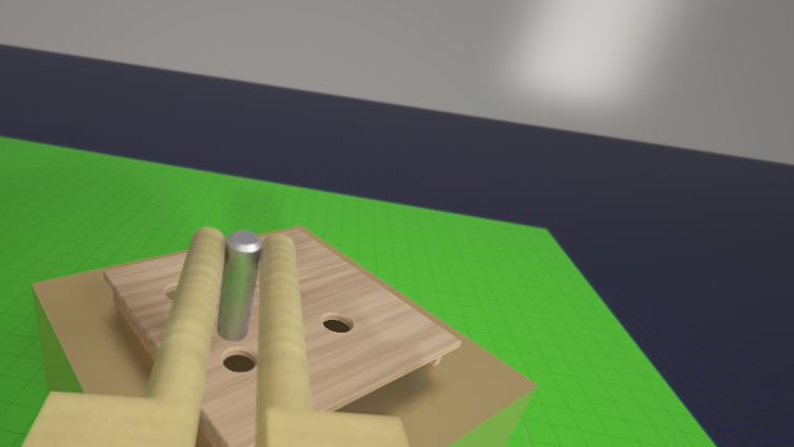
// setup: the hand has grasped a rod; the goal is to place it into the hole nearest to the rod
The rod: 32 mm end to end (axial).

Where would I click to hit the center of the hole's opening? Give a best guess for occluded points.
(239, 359)

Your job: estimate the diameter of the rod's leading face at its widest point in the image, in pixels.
23 px

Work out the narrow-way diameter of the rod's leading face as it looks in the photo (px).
17 px

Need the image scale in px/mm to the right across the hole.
3.5

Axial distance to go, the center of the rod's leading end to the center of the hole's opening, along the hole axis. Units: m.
0.0088 m

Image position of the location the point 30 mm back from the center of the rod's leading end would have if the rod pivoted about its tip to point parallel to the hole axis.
(241, 238)

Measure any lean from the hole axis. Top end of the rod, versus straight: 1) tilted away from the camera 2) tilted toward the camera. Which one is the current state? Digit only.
2

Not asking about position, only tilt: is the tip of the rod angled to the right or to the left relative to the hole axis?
left

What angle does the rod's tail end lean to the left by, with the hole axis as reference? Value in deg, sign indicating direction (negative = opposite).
-2
